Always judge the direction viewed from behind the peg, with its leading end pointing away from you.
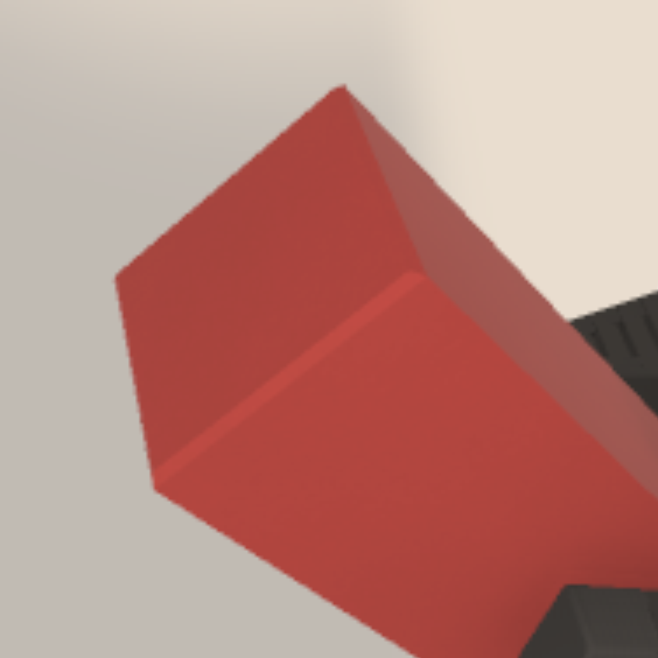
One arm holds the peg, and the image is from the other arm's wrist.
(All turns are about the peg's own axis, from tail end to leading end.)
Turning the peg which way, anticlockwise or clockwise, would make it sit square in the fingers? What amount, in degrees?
anticlockwise, 3°
